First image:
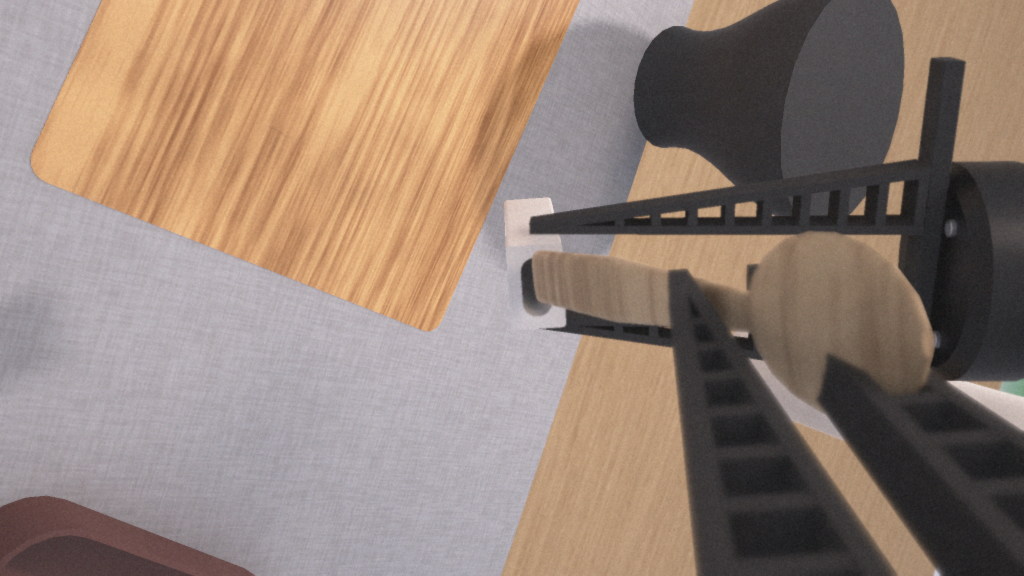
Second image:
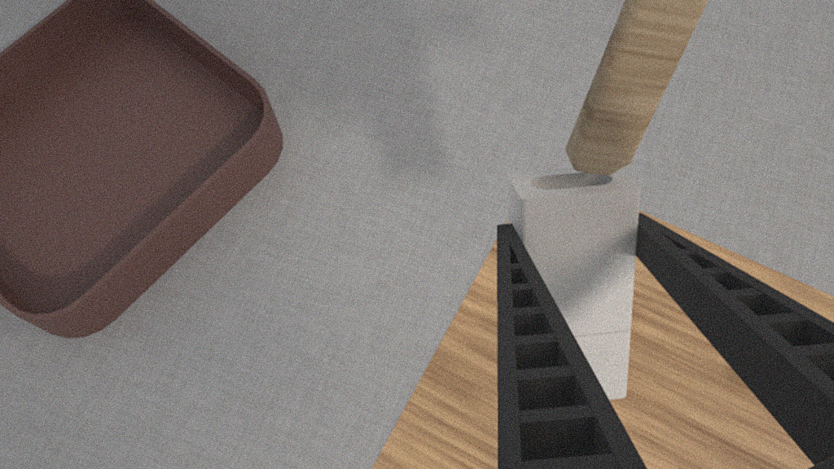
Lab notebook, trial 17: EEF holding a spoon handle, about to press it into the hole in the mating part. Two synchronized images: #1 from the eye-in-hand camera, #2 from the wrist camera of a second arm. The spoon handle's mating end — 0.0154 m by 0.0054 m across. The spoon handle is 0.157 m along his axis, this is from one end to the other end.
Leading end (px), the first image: (538, 275)
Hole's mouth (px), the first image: (536, 287)
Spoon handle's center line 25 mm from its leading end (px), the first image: (567, 280)
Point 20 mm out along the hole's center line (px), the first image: (539, 311)
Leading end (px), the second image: (591, 169)
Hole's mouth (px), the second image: (571, 180)
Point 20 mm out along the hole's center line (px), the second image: (573, 93)
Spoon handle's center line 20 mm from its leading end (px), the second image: (626, 92)
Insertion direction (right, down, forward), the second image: [0.07, 0.90, 0.42]
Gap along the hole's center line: 2.5 mm
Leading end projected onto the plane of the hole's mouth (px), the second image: (591, 179)
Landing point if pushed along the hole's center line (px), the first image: (538, 273)
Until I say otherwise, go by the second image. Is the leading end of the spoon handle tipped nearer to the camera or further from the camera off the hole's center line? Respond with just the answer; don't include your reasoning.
Further
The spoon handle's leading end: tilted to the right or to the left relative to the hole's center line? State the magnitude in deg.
Left, 18°
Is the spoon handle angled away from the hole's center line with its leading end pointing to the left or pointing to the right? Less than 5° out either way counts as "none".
Left
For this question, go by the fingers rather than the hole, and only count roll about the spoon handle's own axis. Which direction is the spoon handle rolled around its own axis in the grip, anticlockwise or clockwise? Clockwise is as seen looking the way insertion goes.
Anticlockwise
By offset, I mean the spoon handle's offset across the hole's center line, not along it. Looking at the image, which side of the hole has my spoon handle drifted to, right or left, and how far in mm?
Right, 4.4 mm
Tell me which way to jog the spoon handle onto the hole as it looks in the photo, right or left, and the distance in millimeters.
Left, 4.4 millimeters
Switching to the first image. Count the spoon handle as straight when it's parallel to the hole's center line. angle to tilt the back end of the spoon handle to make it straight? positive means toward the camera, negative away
-13°
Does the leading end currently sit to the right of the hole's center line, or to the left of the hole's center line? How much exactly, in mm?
Right, 1.0 mm
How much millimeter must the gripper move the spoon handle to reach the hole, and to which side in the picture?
1.0 mm to the left
